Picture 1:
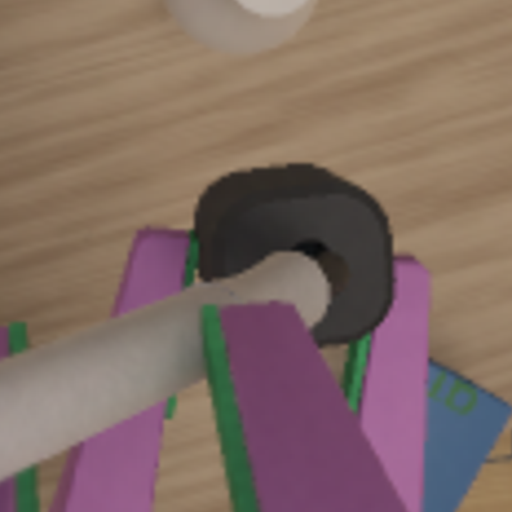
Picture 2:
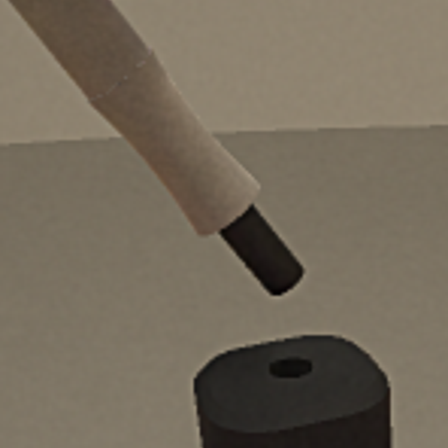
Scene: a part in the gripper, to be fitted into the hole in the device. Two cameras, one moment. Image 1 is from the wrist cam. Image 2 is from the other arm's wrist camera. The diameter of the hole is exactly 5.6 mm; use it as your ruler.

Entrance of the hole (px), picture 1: (310, 261)
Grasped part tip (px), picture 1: (330, 273)
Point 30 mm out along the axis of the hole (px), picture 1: (357, 306)
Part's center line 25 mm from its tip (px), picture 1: (240, 314)
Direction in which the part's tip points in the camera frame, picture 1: [0.45, -0.01, 0.90]
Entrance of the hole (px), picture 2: (290, 367)
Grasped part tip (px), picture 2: (287, 281)
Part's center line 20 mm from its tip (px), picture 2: (185, 156)
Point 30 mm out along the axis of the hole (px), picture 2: (272, 132)
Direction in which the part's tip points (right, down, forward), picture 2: [0.54, 0.70, 0.46]
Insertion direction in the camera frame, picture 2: [0.04, 0.92, 0.39]
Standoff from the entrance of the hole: 11.4 mm
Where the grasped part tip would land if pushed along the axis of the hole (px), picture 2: (293, 365)
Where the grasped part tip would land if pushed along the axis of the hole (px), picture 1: (314, 258)

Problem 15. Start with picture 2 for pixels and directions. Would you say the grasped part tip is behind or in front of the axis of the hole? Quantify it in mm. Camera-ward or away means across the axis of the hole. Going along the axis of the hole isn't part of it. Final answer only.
Behind, 0.5 mm

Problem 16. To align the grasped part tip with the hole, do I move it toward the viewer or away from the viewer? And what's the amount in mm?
Toward, 0.5 mm

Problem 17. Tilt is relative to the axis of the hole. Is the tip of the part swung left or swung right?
It's swung right.

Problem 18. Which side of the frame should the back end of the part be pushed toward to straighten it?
Right

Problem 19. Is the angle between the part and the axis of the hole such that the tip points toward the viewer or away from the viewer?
Away

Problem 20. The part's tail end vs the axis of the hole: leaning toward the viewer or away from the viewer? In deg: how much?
Toward, 6.0°

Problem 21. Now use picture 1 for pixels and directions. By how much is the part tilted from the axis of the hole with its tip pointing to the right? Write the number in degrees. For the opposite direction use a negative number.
32.1
